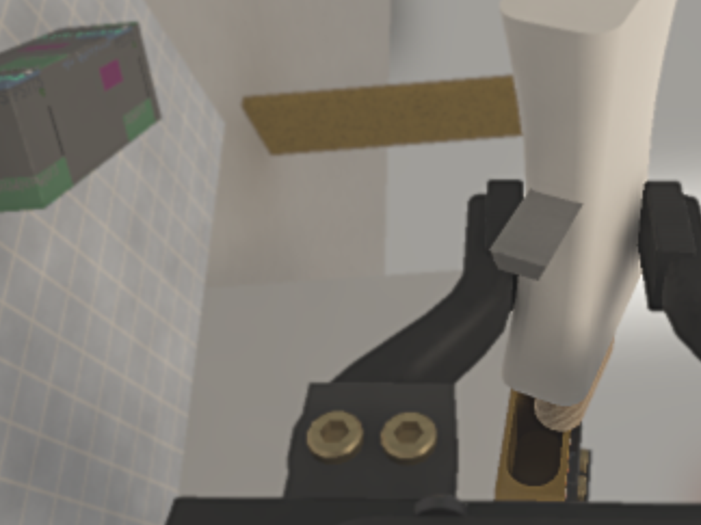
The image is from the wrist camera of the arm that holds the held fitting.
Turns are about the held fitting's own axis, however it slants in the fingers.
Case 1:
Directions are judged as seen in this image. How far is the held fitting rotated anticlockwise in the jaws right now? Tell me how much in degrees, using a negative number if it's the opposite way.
-23
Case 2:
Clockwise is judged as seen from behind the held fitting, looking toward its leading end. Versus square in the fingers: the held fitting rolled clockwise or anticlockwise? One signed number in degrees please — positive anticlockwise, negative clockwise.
-23
